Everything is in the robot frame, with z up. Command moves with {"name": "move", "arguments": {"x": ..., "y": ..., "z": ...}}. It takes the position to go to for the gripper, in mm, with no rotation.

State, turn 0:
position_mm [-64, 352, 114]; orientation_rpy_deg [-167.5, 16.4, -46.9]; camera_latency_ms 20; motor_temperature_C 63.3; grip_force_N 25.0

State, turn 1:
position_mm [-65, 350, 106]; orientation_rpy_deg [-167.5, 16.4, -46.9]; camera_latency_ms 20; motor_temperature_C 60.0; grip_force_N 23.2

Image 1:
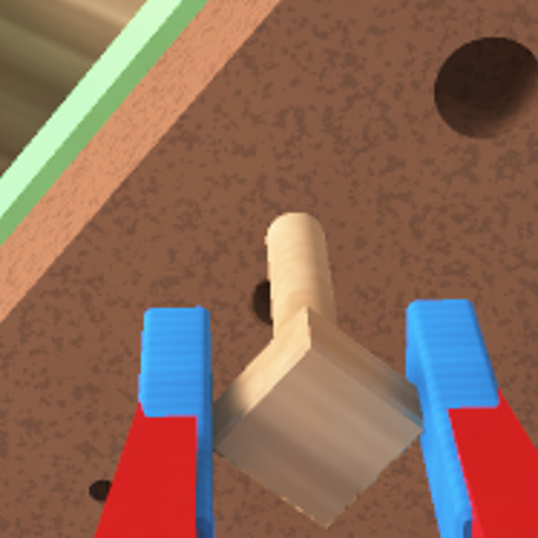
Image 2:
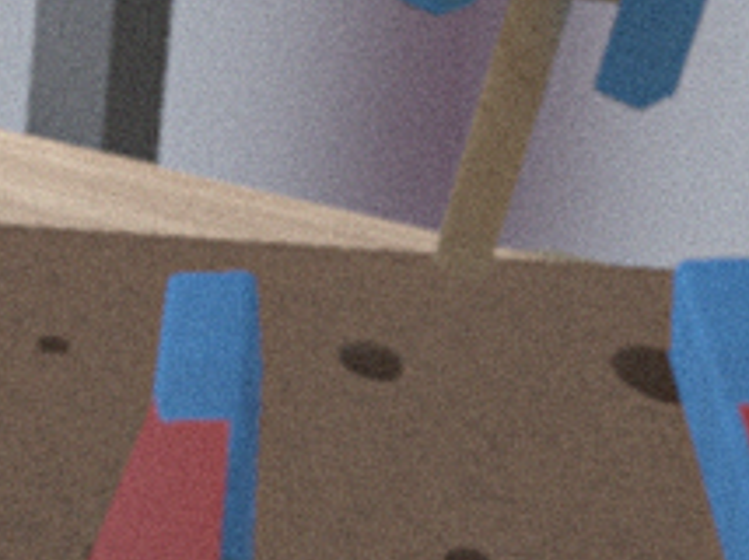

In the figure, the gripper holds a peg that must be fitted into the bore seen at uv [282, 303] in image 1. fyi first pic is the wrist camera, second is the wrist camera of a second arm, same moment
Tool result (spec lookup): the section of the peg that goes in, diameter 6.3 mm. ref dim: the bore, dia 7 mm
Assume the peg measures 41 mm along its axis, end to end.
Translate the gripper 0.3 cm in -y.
{"name": "move", "arguments": {"x": -65, "y": 347, "z": 106}}
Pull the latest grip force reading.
23.2 N
